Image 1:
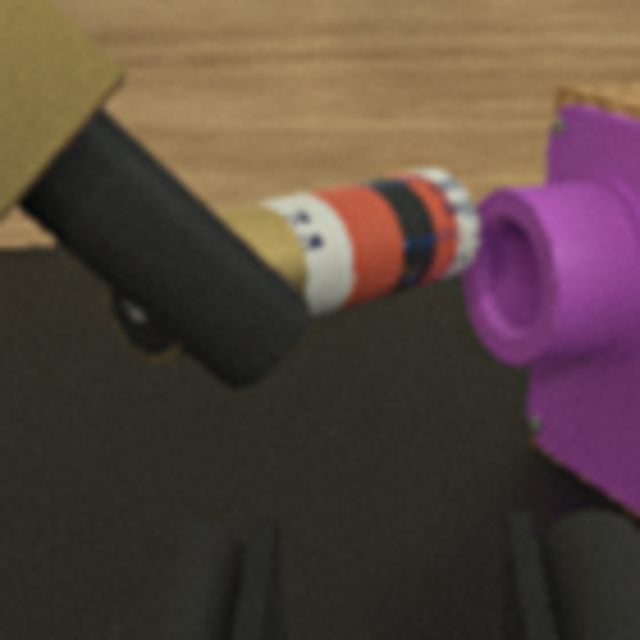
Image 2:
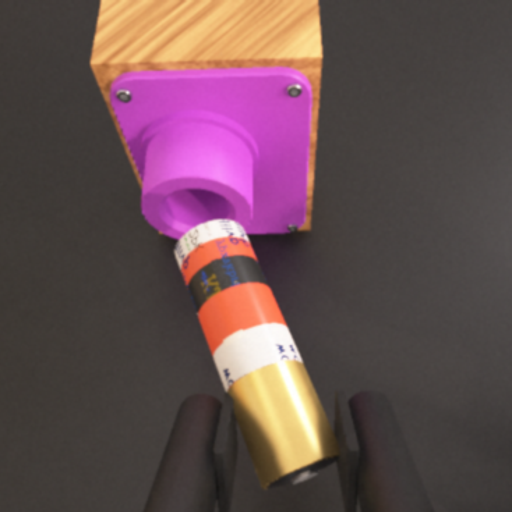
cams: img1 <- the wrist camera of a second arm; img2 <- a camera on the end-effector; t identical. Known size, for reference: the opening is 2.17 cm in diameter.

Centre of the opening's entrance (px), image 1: [507, 277]
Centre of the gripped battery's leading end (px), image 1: [436, 223]
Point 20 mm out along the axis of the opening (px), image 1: [421, 287]
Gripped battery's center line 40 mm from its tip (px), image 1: [284, 261]
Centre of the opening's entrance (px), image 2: [197, 213]
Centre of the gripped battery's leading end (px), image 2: [210, 243]
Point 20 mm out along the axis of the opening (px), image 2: [194, 265]
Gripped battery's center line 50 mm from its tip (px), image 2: [273, 398]
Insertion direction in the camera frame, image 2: [-0.01, -0.92, 0.39]
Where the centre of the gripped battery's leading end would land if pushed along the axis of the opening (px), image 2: [212, 183]
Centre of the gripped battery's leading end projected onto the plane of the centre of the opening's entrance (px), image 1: [530, 215]
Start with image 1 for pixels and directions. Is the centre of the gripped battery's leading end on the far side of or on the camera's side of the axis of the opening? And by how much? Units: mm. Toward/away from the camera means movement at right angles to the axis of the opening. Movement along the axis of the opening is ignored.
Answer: Camera's side, 11.2 mm
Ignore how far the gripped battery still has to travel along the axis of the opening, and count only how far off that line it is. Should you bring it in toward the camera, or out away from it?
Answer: Out away from it
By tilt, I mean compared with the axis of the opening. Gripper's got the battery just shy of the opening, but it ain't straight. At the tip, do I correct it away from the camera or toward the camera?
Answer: Toward
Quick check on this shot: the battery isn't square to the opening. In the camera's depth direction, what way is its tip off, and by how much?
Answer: Away from the camera, 20°
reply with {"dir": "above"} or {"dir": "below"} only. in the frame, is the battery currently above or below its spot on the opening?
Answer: {"dir": "above"}
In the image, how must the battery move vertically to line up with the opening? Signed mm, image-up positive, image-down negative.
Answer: -12.0 mm
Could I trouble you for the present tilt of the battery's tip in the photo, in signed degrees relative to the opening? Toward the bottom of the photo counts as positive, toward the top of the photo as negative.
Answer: -6°
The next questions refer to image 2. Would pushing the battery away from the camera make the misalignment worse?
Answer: No
